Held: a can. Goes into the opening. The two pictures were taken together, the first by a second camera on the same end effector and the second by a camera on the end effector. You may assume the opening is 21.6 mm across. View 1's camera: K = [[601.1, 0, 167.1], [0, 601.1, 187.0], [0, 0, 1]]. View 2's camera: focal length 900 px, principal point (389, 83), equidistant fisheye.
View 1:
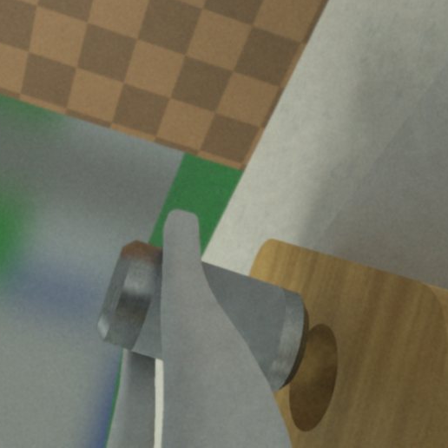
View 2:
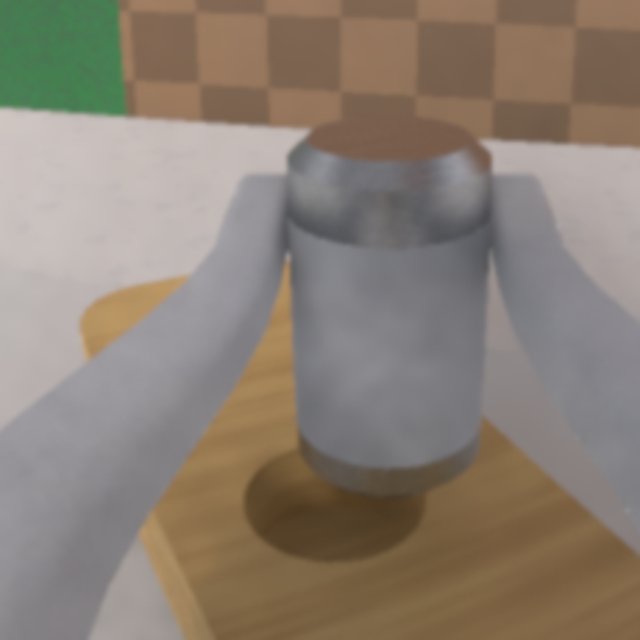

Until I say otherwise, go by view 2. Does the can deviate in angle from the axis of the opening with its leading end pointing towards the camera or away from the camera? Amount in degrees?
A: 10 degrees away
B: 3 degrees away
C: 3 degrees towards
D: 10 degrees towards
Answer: C
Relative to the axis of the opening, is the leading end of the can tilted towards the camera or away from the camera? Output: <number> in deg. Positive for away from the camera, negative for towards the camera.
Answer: -3
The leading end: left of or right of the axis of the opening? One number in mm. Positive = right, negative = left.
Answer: 6
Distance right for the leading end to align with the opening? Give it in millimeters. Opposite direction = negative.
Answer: -6
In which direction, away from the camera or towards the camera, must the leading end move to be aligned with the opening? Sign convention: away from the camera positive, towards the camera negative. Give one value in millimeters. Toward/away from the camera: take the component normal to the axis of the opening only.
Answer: 1
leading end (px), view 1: (291, 344)
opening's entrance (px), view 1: (311, 376)
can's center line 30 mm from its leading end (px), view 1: (146, 298)
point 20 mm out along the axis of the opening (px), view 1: (219, 350)
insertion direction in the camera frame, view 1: [0.95, 0.29, 0.12]
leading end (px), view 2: (388, 454)
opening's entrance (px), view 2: (334, 498)
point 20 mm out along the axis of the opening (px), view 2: (329, 360)
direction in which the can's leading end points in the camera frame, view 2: [0.00, 0.98, 0.22]
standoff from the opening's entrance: 7 mm
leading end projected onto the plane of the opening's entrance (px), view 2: (388, 500)
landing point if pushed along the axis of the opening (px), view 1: (325, 354)
